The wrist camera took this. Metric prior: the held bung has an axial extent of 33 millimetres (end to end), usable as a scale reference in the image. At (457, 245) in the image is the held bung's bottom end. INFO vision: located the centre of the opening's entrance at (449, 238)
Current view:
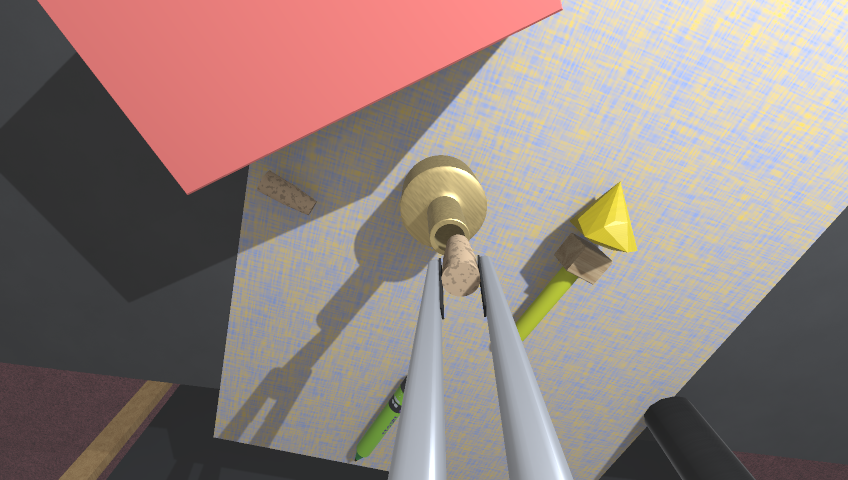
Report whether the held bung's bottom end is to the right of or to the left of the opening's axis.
right
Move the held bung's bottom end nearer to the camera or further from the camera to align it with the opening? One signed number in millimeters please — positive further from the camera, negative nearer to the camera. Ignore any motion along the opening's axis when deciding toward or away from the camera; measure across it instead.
-3.5
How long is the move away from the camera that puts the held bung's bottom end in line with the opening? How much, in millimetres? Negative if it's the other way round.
-3.5
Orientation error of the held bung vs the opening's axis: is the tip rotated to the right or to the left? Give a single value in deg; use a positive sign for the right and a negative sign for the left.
3.8
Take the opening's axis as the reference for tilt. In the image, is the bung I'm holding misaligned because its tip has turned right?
Yes
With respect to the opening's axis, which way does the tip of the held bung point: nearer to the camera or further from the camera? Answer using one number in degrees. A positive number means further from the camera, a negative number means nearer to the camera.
3.8
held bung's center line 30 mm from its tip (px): (460, 276)
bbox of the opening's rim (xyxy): [434, 224, 464, 251]
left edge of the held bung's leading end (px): (446, 247)
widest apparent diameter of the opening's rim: 30 px
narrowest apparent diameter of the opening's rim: 27 px
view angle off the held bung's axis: 23.4°
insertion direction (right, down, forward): [-0.01, -0.42, 0.91]
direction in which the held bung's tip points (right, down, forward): [0.07, -0.37, 0.93]
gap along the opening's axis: 2.1 mm
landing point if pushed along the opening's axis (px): (457, 243)
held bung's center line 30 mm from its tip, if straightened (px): (466, 279)
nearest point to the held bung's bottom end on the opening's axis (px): (450, 239)
